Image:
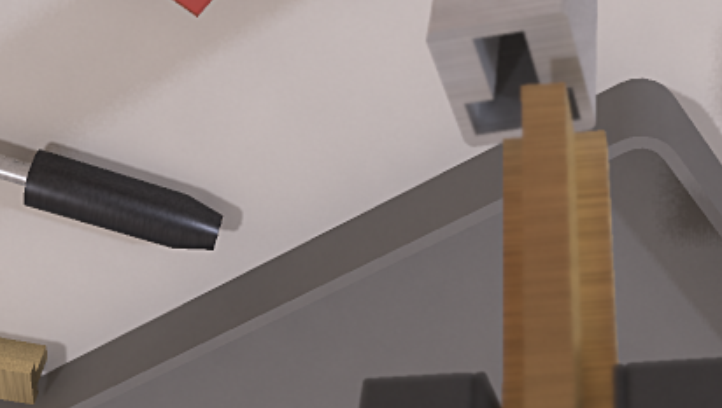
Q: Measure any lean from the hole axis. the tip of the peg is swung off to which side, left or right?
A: left

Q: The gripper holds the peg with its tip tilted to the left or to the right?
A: The tip is tilted to the left.

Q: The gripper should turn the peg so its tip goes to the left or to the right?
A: So the tip goes to the right.

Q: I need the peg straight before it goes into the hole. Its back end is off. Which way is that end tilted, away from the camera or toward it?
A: Away from the camera.

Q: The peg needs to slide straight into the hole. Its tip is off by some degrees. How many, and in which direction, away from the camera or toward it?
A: 10.8 degrees, toward the camera.

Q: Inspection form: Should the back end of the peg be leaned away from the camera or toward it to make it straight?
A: The back end should be leaned 10.8° toward the camera.

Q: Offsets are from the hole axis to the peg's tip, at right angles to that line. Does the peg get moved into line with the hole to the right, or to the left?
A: left

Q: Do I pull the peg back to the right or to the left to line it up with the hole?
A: left

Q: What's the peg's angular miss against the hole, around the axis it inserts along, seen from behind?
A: 6.0 degrees clockwise

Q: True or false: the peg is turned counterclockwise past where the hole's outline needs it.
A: False
